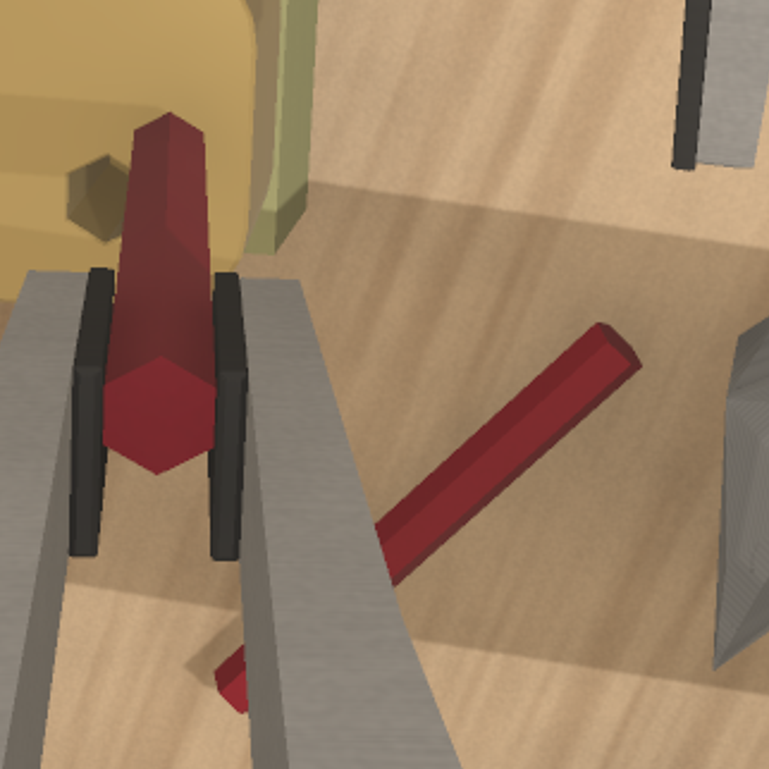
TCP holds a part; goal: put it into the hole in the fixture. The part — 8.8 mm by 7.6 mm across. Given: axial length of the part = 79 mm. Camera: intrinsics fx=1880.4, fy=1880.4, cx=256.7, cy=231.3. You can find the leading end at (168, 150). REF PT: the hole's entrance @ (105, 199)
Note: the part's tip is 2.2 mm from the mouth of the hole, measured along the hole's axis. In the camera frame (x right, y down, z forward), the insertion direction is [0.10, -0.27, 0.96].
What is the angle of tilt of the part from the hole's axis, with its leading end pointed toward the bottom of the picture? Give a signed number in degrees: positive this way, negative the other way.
0
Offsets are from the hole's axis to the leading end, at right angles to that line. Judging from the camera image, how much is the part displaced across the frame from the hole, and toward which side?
7.5 mm toward the right
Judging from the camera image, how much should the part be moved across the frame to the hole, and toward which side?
7.5 mm toward the left
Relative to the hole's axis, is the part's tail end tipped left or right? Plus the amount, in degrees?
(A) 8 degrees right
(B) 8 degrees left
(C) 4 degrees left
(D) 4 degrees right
A
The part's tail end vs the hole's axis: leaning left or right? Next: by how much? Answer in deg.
Right, 8 degrees
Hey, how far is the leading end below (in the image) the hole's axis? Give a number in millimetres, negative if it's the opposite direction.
-6.3
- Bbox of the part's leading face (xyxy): [133, 113, 204, 187]
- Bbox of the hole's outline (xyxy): [66, 158, 145, 241]
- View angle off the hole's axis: 18 degrees
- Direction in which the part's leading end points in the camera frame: [-0.04, -0.27, 0.96]
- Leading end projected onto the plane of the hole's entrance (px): (171, 146)
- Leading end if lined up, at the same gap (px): (102, 204)
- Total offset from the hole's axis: 9.8 mm
